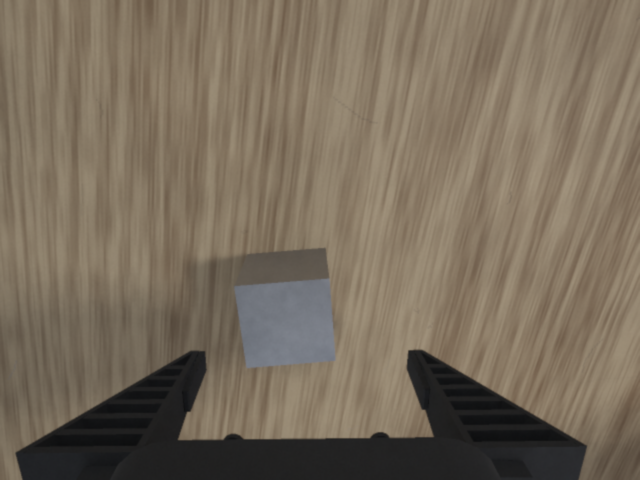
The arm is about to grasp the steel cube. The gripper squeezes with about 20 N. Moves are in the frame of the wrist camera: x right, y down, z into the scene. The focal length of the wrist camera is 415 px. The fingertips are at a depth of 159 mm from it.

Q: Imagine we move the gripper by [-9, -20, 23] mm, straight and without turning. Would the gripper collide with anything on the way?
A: No.
